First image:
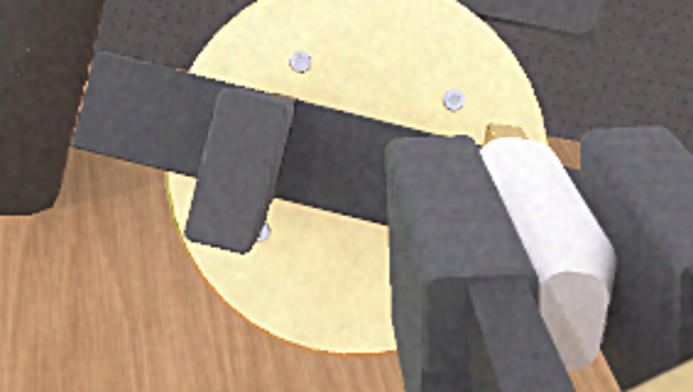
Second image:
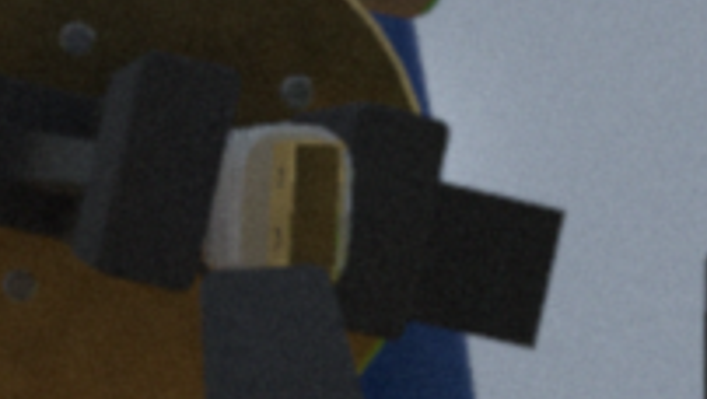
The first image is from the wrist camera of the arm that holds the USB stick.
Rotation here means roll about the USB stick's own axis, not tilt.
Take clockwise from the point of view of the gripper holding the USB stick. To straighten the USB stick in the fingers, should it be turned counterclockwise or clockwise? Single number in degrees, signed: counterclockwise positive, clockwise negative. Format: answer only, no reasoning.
+10
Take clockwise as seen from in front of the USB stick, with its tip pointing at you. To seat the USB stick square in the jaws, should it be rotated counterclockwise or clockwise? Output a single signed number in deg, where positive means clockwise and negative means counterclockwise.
+10
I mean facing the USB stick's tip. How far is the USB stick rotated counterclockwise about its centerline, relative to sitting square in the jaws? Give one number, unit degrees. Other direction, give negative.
+10
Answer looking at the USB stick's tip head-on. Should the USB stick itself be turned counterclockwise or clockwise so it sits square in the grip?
clockwise
